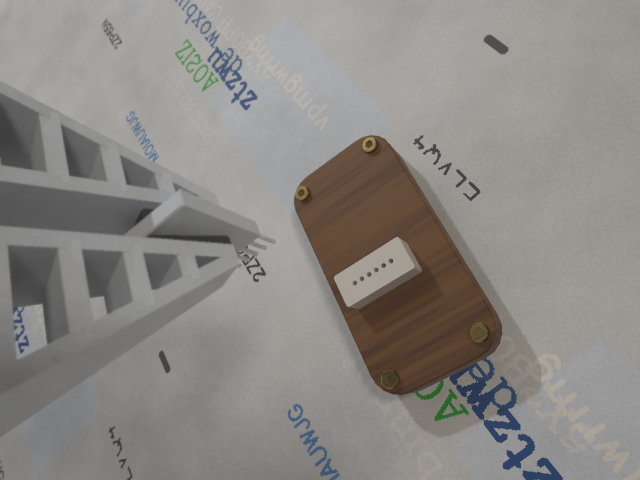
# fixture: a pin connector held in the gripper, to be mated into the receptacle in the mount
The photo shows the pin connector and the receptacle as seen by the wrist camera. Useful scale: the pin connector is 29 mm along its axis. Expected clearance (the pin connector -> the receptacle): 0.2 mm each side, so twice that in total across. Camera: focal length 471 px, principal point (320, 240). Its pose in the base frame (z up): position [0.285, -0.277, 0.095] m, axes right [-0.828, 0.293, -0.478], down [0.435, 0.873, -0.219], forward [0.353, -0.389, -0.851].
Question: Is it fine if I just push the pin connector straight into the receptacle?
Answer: Not yet. Shift the pin connector 6.7 mm up in the image and 9.2 mm toward the camera. Then guide it straight in.
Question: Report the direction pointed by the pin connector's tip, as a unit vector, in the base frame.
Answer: [-0.02, 0.03, -1.00]
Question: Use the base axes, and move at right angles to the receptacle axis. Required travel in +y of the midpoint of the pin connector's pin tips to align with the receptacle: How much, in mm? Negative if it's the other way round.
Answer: 1.3
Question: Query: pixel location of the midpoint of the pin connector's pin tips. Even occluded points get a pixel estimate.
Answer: (252, 257)
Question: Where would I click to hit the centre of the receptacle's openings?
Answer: (372, 272)
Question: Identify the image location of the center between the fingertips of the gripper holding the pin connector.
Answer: (218, 239)
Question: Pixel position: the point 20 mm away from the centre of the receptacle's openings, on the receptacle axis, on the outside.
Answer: (342, 259)
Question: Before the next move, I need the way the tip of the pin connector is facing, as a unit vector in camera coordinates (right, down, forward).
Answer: [0.50, 0.23, 0.83]
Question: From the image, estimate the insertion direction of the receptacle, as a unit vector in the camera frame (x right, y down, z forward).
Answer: [0.48, 0.22, 0.85]
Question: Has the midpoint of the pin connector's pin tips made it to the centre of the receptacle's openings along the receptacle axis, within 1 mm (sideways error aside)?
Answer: no
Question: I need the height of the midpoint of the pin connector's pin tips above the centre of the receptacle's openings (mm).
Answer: 42.9
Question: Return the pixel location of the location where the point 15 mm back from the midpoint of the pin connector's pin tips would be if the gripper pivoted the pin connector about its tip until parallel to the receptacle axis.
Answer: (206, 242)
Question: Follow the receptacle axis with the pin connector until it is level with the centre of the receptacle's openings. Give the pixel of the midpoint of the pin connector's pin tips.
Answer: (338, 284)
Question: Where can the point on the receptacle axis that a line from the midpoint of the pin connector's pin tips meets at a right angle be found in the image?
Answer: (295, 239)
